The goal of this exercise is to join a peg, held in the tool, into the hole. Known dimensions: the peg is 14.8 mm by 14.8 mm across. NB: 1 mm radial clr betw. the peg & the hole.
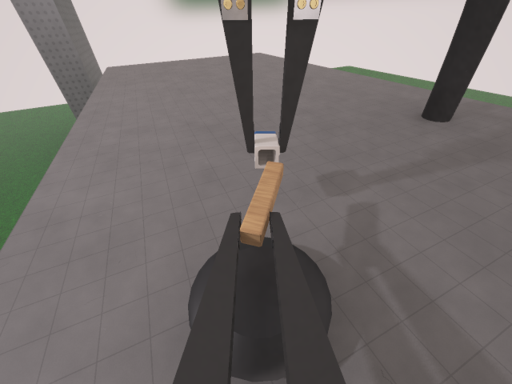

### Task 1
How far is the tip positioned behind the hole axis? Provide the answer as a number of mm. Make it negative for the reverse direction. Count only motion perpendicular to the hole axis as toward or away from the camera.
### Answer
1
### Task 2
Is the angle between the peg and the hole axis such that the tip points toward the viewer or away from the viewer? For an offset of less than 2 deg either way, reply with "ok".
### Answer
toward
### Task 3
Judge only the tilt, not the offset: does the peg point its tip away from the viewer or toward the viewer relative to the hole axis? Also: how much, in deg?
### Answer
7.0 deg toward
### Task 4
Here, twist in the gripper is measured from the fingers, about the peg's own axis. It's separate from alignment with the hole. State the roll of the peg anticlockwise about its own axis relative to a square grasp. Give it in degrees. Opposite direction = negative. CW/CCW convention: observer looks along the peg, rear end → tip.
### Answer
1.5
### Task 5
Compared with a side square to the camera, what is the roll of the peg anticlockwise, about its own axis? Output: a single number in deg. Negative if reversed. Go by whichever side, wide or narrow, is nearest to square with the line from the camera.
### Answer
13.6
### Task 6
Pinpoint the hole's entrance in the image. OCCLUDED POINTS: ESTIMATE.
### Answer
(266, 157)
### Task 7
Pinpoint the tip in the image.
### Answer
(275, 168)
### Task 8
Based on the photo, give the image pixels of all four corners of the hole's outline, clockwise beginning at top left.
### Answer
(258, 149), (276, 149), (275, 165), (258, 165)
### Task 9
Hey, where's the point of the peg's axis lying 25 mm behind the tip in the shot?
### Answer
(268, 186)
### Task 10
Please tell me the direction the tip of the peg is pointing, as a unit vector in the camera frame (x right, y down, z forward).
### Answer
[0.27, -0.68, 0.69]
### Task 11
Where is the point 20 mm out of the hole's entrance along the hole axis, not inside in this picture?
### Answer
(268, 167)
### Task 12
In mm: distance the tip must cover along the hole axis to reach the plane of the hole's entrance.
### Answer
21 mm
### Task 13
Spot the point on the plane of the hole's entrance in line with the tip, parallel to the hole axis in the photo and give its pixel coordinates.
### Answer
(273, 158)
